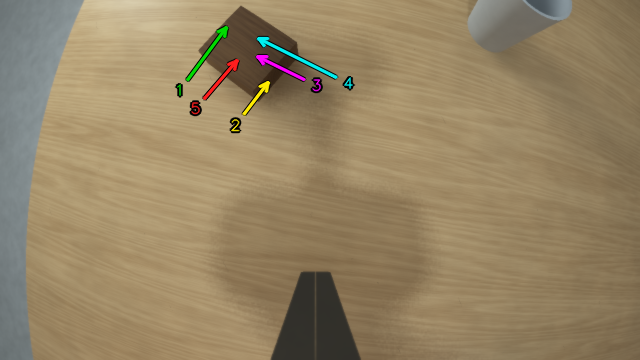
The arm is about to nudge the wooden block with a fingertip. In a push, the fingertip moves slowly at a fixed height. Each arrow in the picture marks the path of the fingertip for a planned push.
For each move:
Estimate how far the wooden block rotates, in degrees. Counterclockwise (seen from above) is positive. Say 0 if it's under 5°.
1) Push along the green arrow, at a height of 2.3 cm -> -38
